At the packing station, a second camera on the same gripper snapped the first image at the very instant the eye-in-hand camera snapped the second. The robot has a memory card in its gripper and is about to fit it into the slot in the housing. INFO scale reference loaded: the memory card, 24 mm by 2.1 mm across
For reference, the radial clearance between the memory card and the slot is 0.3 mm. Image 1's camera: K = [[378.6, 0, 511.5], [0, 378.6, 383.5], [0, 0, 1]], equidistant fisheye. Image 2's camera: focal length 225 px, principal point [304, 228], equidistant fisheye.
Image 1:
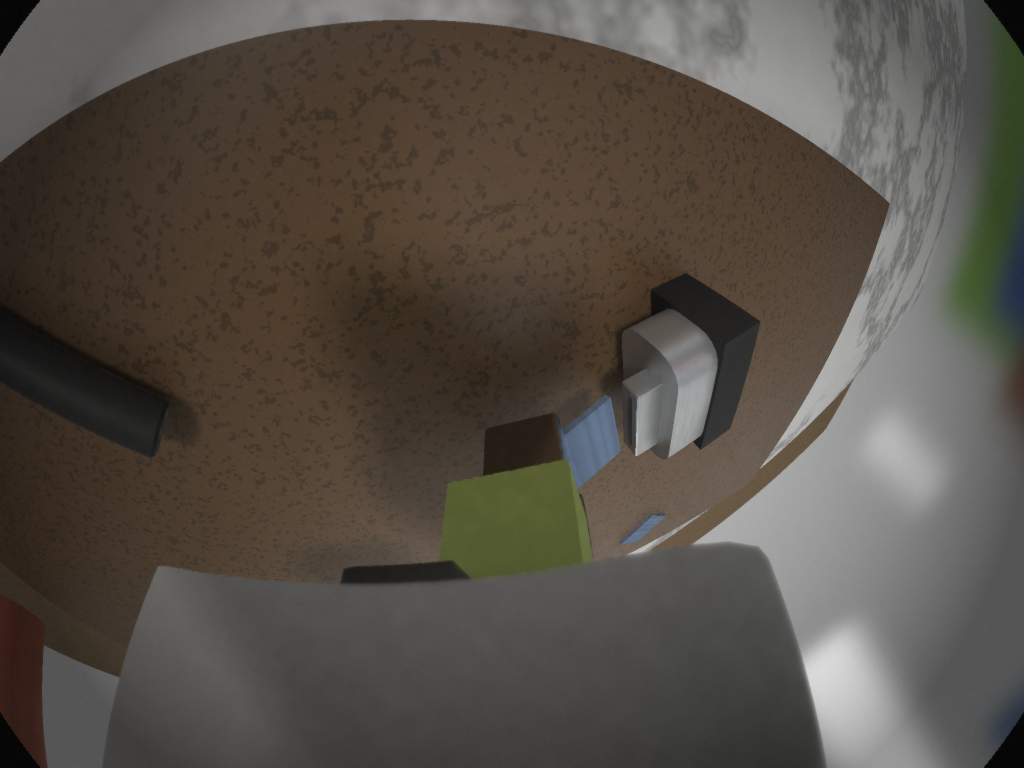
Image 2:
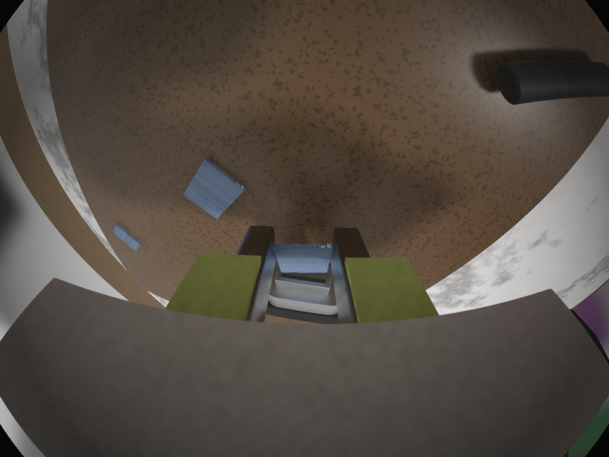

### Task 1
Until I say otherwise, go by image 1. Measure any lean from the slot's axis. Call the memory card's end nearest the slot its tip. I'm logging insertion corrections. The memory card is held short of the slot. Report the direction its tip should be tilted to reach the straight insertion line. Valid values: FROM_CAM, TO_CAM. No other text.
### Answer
TO_CAM
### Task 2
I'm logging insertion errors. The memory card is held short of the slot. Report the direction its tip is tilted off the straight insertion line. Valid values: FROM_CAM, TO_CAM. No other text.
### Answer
FROM_CAM
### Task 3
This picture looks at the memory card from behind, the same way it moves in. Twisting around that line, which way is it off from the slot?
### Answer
Counterclockwise.
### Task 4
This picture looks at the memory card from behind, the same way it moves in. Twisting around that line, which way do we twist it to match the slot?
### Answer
Clockwise.
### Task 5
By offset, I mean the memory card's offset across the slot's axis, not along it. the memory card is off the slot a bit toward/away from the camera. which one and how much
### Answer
away, 1.1 mm
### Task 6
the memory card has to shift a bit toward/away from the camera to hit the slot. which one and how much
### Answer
toward, 1.1 mm
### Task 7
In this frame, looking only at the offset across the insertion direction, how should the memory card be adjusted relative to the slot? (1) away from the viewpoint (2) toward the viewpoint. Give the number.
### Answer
2
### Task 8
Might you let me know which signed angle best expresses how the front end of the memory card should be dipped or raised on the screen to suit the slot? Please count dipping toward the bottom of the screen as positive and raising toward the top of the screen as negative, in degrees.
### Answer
+10°
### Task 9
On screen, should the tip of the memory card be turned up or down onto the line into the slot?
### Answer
down
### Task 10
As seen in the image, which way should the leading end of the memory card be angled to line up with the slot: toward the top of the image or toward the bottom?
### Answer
bottom
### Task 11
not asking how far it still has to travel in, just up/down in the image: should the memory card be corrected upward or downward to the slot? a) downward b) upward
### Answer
a
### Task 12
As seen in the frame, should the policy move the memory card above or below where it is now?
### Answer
Below
